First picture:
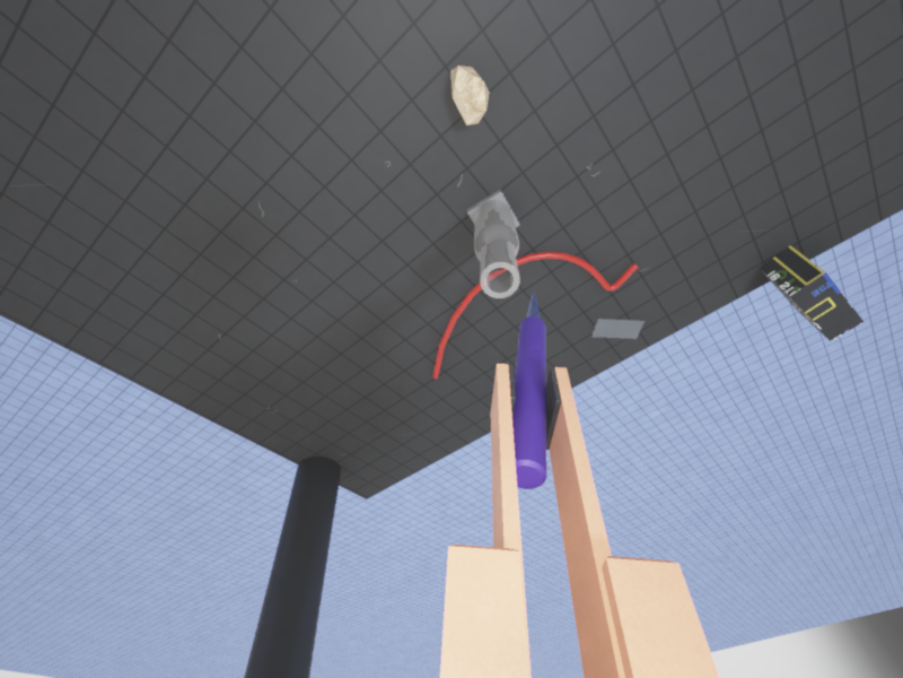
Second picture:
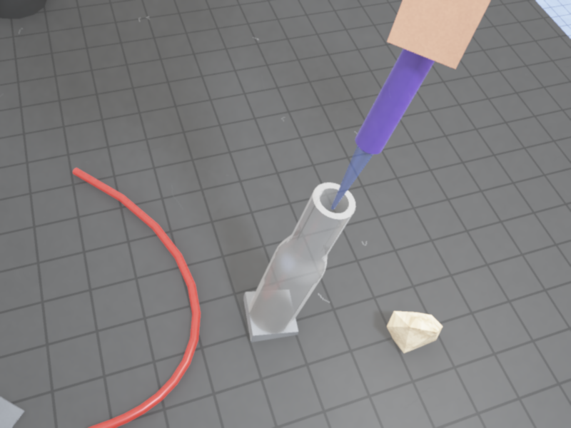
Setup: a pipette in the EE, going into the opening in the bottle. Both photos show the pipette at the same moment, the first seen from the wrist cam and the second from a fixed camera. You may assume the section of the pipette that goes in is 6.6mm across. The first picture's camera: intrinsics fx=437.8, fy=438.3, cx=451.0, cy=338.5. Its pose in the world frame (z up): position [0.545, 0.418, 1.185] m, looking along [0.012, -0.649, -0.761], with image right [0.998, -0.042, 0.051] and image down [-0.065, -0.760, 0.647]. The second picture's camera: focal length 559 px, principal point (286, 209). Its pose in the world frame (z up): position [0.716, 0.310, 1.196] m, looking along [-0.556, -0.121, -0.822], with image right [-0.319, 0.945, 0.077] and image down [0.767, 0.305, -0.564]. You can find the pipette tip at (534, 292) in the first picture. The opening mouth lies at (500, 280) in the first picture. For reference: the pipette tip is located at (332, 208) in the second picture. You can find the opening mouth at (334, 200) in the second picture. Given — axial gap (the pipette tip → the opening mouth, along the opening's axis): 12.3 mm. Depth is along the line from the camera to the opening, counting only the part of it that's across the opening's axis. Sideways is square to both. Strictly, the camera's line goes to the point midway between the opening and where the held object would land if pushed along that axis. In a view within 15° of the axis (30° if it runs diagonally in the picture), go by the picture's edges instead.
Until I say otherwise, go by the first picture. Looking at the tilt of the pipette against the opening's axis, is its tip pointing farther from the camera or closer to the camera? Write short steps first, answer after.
Tip at (534, 292)
50 mm back along its center line: (531, 347)
If it were straight, that would be at (548, 349)
The difference has a component of 4.2 px closer to the camera
At about 2.27 px/mm, that's 4.2 / 2.27 = 1.9 mm
Its back end leans asin(1.9 / 50) = 2° that way, so its tip points farther from the camera
So: Farther
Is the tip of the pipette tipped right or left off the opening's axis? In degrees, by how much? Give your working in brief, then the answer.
Tip at (534, 292)
50 mm back along its center line: (531, 347)
If it were straight, that would be at (548, 349)
The difference has a component of 16.5 px left
At about 2.75 px/mm, that's 16.5 / 2.75 = 6.0 mm
Its back end leans asin(6.0 / 50) = 7° that way, so its tip points right
So: Right, 7°
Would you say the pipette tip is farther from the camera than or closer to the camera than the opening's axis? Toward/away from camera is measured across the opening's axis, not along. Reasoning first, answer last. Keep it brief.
The first picture: tip at (534, 292), opening at (500, 280)
The second picture: tip at (332, 208), opening at (334, 200)
Let g be the gap along the axis, d the offset away from the first picture's camera, and s the offset to the right in the first picture
s ≈ 14.8 mm
In the first picture it looks 7.4 mm out along the axis: 0.4 g + 0.91 d - 0.08 s = 7.4
In the second picture it looks -3.0 mm out along the axis: 0.67 g - 0.23 d - 0.7 s = -3.0
Solving: g = 12.4 mm, d = 4.0 mm
So: Farther
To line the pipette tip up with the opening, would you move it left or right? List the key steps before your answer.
Tip at (534, 292), opening at (500, 280)
Gap along the axis ≈ 12.3 mm
Pushed straight in, it lands at (531, 282)
Its miss has a component of 30.6 px right
Scale that way ≈ 2.06 px/mm
Offset = 30.6 / 2.06 = 14.9 mm
So: Left
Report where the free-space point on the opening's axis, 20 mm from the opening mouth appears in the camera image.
(501, 298)
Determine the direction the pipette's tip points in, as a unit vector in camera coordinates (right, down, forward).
[0.18, -0.50, 0.85]
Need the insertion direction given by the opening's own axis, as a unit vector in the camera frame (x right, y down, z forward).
[0.05, -0.51, 0.86]
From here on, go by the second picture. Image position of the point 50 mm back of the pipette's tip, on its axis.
(388, 109)
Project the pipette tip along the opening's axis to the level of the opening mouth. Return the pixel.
(322, 225)
